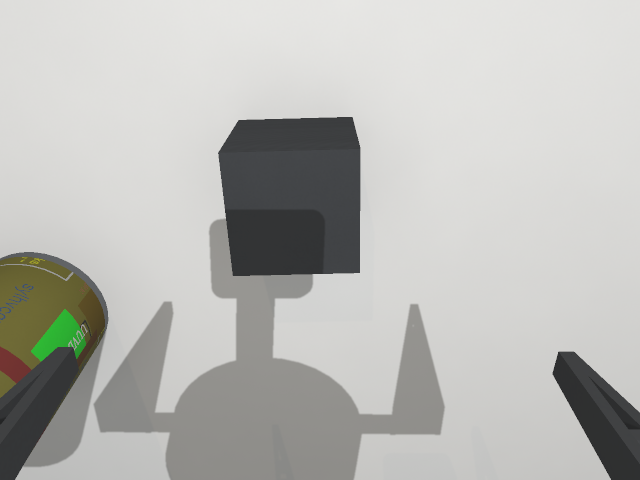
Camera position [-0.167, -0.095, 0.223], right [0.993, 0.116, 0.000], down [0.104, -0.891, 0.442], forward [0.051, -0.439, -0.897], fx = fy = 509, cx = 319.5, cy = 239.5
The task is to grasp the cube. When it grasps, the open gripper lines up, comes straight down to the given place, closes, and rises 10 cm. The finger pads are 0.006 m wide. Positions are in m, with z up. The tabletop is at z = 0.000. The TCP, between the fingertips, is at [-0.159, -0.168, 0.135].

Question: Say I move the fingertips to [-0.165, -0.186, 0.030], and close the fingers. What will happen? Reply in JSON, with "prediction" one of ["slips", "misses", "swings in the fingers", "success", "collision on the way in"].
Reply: {"prediction": "success"}
